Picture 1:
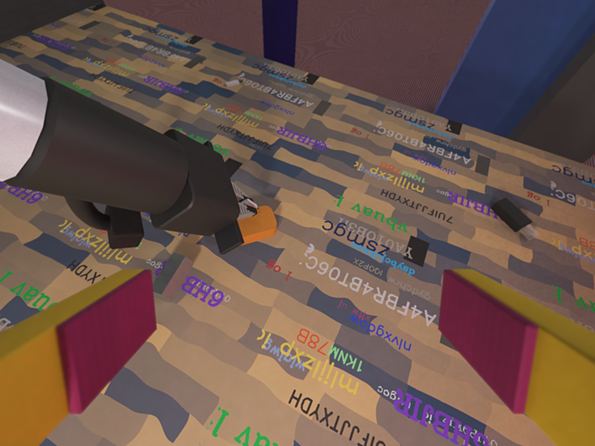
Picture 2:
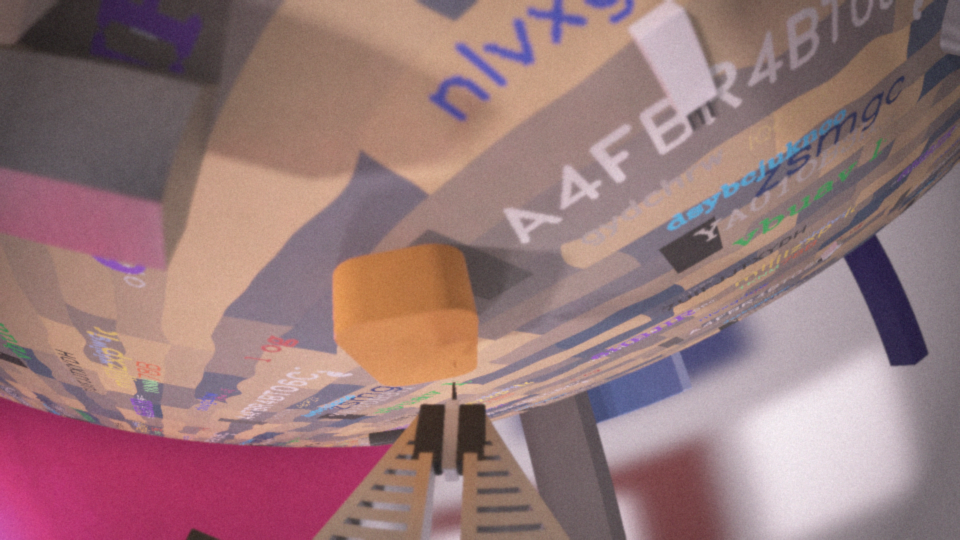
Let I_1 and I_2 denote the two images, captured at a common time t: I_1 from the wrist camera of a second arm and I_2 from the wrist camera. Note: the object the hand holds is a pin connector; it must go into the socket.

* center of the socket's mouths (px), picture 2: (455, 364)
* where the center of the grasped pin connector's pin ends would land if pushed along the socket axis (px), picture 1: (257, 213)
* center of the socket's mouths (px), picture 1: (257, 212)
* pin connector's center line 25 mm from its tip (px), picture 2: (451, 462)
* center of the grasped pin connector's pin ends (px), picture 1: (256, 209)
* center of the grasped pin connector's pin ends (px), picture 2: (454, 387)
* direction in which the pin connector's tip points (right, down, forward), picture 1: [0.28, 0.23, 0.93]
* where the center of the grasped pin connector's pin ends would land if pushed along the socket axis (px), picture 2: (450, 364)
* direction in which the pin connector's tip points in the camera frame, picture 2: [-0.01, -0.57, 0.82]
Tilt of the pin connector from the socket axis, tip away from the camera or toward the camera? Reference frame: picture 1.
away
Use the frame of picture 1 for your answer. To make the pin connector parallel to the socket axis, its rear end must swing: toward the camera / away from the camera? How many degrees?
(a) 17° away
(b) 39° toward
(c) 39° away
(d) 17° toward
a
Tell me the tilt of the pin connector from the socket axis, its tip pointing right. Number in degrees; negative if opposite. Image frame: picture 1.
23
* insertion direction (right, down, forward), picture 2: [-0.21, -0.85, 0.49]
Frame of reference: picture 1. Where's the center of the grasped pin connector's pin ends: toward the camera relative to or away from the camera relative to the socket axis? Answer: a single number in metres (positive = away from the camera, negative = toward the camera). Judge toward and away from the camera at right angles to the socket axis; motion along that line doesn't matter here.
-0.002
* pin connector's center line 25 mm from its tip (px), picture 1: (246, 202)
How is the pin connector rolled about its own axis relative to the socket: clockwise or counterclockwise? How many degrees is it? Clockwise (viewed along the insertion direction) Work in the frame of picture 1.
Hard to tell from this view: probably between 31° clockwise and 7° counterclockwise. I'd look again from closer, or from another side.
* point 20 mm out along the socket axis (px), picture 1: (256, 201)
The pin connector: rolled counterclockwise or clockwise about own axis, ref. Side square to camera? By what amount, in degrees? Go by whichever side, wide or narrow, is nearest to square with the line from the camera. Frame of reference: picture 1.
Can't tell exactly from this view: somewhere between 43° clockwise and 9° counterclockwise. I'd look again from closer, or from another side.
